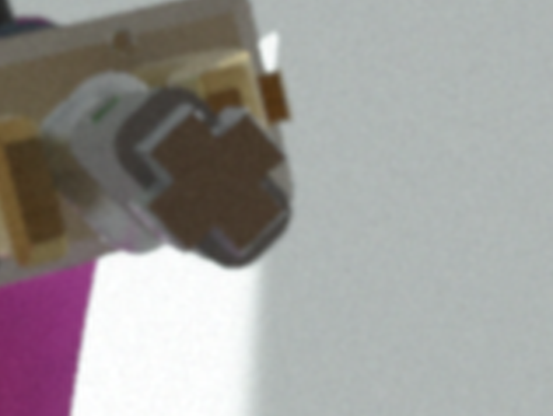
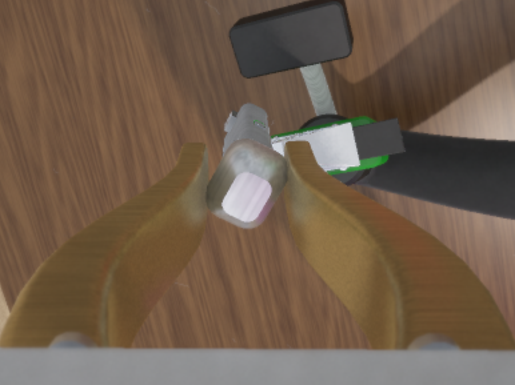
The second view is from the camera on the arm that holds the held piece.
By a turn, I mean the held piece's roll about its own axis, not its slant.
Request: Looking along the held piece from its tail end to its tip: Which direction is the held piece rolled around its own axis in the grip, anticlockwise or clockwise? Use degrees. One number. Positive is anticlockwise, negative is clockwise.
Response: -29
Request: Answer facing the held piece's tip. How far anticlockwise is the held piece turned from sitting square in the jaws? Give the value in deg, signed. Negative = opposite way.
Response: +29
